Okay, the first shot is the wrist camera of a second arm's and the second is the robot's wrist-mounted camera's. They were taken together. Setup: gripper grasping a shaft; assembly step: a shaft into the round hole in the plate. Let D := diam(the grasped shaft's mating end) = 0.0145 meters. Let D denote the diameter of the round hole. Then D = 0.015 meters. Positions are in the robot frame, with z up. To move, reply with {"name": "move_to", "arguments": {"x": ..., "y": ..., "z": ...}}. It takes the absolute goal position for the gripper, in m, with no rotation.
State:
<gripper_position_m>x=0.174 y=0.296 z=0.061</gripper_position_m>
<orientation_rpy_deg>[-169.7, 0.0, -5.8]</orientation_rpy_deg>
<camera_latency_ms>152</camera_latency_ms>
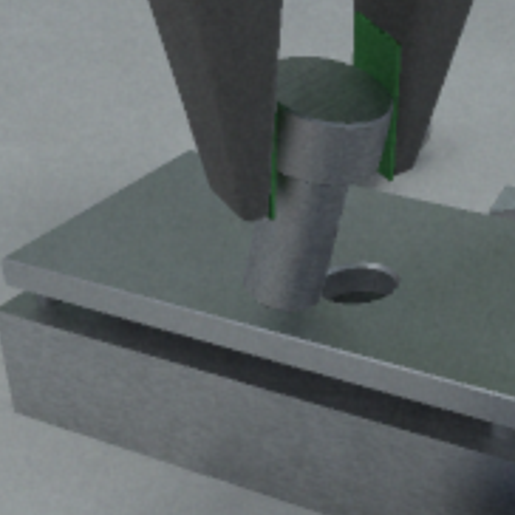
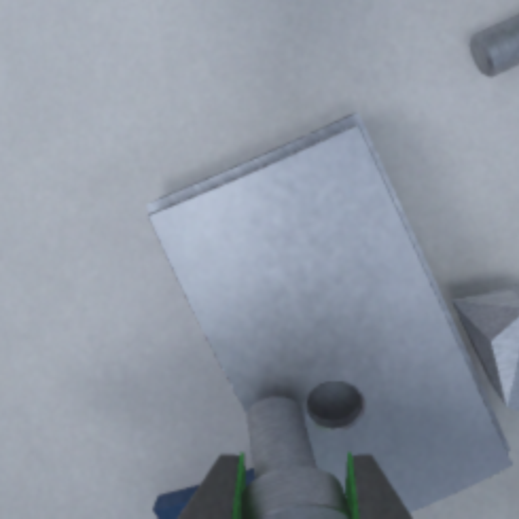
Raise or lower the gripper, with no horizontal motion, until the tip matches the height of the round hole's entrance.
{"name": "move_to", "arguments": {"x": 0.174, "y": 0.296, "z": 0.057}}
